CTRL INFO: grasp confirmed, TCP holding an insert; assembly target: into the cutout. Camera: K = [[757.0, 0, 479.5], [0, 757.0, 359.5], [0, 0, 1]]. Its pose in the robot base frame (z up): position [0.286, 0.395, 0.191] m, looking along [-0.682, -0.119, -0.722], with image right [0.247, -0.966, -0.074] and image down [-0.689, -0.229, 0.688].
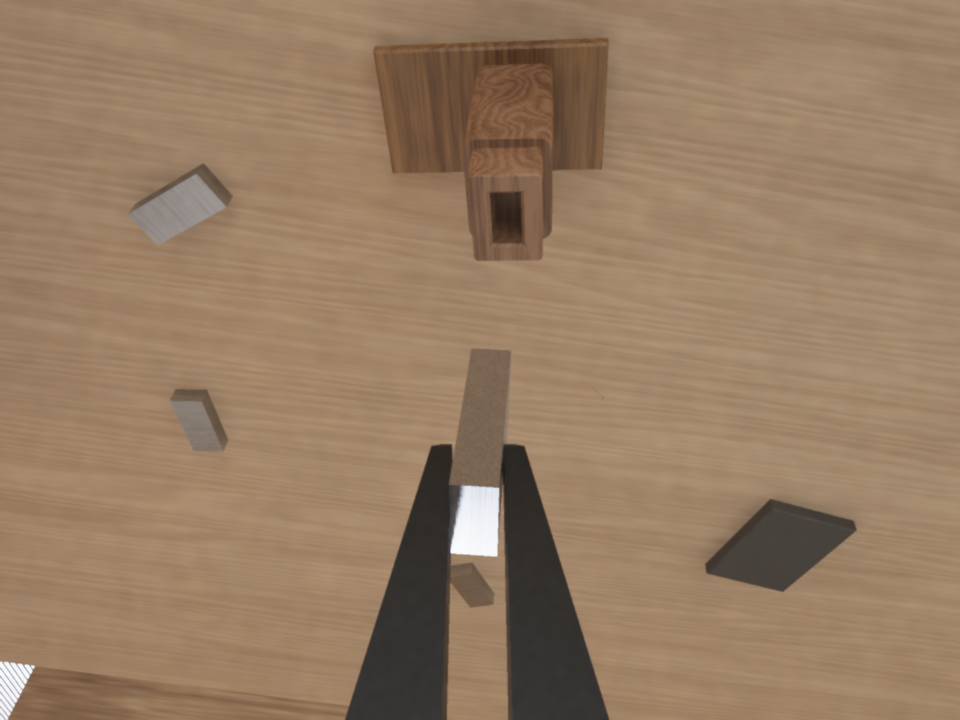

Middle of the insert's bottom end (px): [490, 381]
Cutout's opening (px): [506, 220]
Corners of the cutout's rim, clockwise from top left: [489, 194], [520, 193], [522, 245], [492, 245]
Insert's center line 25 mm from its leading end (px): [476, 497]
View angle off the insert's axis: 37 degrees
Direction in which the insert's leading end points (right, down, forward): [0.08, -0.58, 0.81]
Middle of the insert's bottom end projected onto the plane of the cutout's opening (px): [507, 199]
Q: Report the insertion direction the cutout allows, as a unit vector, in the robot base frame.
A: [0.00, 0.00, -1.00]
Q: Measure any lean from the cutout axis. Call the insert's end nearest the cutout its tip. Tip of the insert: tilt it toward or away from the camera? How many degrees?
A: Toward, 8°
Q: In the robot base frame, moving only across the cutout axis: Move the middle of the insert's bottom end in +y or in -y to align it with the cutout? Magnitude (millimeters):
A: -y, 1 mm
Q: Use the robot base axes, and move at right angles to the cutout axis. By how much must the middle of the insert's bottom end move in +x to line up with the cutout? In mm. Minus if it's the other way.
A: -5
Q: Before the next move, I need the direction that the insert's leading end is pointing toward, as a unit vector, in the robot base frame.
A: [-0.13, -0.05, -0.99]
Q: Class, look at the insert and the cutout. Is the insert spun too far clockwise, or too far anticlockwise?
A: clockwise
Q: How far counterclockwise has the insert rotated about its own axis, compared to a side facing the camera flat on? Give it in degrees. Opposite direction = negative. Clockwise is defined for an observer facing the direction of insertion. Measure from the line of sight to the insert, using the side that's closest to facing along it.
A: 5
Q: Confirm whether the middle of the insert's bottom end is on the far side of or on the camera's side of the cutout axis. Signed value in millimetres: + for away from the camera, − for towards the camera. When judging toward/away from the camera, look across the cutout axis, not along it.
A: -5
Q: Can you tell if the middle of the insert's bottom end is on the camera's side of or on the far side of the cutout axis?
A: Camera's side
